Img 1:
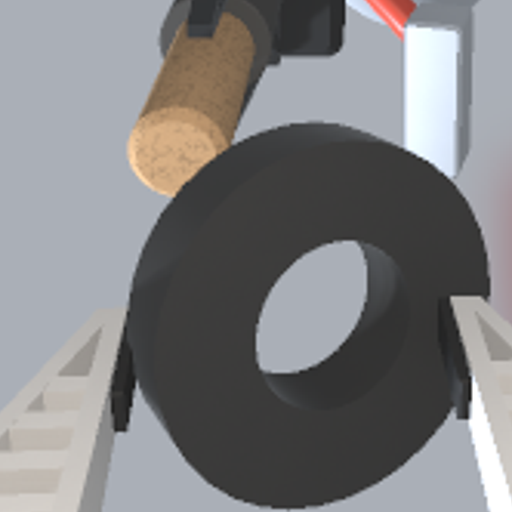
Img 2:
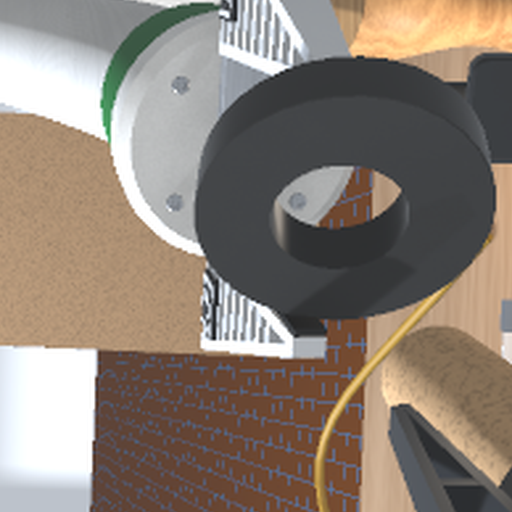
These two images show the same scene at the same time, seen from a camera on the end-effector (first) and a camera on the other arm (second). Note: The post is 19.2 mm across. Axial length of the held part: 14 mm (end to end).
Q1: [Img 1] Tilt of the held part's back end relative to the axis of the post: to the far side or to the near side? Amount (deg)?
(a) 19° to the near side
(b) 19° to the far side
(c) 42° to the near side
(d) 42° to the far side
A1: a
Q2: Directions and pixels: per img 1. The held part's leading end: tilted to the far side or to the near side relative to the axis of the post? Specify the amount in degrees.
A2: Far side, 19°
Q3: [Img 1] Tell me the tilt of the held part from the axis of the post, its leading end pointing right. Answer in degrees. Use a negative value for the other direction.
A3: -26
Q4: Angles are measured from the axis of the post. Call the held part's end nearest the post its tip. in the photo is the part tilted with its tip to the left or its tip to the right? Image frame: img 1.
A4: left
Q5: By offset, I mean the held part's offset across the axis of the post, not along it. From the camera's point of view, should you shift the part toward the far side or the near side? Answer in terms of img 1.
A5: The near side
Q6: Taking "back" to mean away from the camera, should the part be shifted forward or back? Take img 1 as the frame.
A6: forward
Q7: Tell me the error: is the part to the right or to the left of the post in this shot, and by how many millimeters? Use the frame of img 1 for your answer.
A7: To the right, 25.7 millimeters
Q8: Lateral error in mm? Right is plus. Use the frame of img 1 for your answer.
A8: 25.7 mm
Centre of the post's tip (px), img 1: (176, 157)
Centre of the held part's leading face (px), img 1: (297, 294)
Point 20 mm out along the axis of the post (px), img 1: (157, 213)
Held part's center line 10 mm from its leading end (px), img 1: (325, 317)
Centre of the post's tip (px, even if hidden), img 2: (429, 372)
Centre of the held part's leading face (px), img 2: (338, 219)
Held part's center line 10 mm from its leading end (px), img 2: (337, 189)
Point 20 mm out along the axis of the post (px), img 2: (393, 340)
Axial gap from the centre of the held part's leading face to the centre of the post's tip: 26.6 mm
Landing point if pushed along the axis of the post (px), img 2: (381, 245)
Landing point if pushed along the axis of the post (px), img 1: (304, 211)
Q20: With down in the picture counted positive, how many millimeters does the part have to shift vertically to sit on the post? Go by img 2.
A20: 23.7 mm
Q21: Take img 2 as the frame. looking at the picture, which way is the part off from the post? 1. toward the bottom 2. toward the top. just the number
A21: 2
